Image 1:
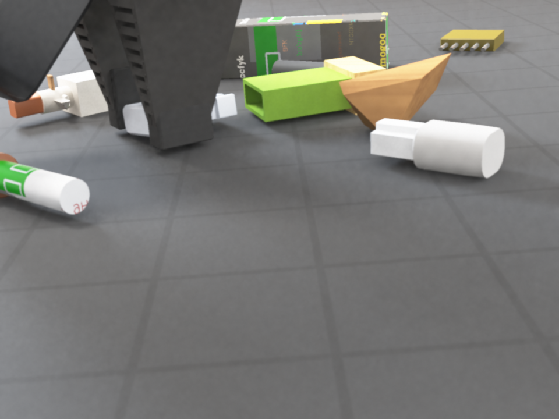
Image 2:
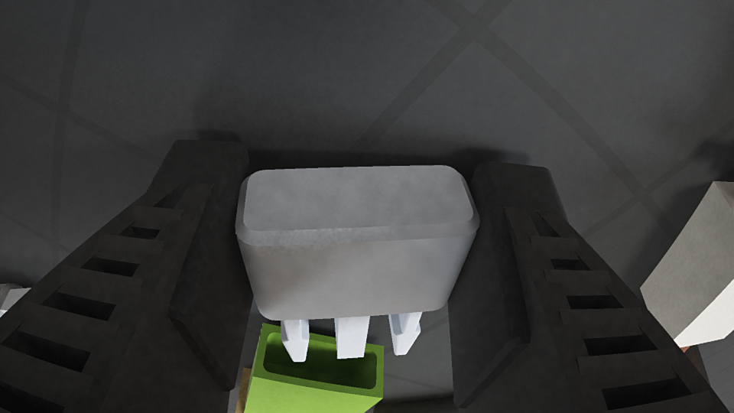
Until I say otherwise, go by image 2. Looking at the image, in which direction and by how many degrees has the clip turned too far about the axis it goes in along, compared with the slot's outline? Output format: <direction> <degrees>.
counterclockwise 9
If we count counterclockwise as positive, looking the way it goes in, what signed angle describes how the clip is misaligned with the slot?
9°
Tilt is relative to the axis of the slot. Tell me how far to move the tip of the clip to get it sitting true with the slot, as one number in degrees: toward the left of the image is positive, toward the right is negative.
14°
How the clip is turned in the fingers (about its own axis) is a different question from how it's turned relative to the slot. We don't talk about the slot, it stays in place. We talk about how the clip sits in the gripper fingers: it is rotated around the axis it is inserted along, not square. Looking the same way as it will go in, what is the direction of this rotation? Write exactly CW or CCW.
CCW
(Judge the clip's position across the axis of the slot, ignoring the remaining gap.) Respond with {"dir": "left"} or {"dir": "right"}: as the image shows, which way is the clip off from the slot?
{"dir": "right"}
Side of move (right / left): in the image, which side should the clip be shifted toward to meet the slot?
Left
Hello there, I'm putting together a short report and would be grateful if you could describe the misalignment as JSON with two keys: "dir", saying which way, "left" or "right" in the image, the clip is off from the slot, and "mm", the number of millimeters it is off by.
{"dir": "right", "mm": 2}
